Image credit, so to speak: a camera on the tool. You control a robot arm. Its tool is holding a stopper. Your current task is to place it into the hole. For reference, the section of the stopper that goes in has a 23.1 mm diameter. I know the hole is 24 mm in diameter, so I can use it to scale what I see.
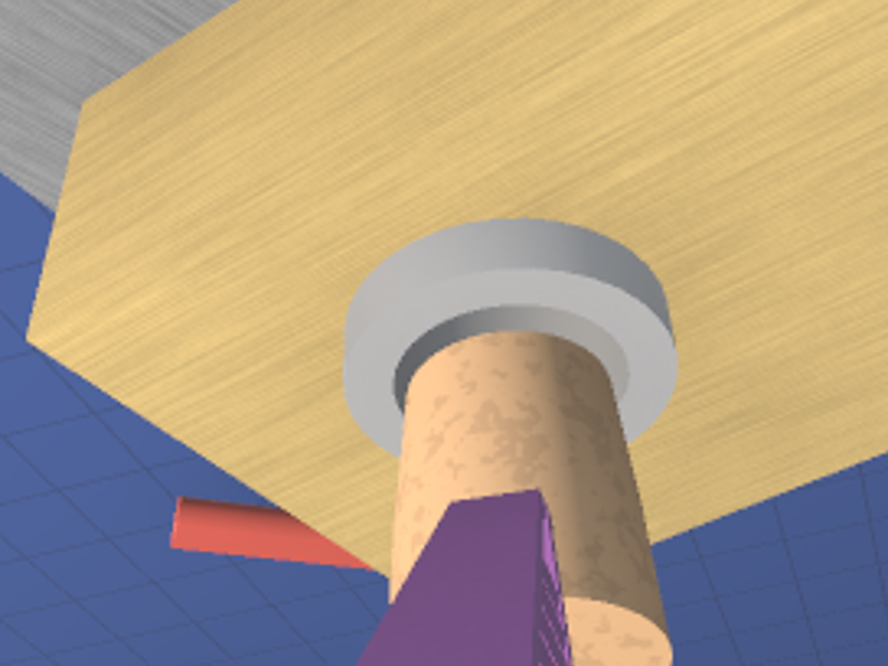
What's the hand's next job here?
It's lined up and straight, so guide it straight in.
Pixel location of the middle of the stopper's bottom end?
(509, 398)
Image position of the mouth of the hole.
(511, 384)
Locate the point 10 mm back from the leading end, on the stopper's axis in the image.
(515, 480)
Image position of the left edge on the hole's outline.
(394, 393)
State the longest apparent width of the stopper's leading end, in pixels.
205 px
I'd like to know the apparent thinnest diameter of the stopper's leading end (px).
127 px
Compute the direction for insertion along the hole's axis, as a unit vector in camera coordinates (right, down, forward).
[-0.07, -0.75, 0.66]
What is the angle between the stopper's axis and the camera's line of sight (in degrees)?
52°
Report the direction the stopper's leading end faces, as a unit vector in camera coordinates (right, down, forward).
[-0.07, -0.74, 0.67]
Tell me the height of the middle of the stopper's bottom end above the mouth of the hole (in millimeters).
2 mm
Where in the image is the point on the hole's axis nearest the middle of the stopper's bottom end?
(512, 398)
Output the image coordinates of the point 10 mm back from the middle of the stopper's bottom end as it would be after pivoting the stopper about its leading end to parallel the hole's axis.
(515, 481)
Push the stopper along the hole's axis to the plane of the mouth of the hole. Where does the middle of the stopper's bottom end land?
(508, 385)
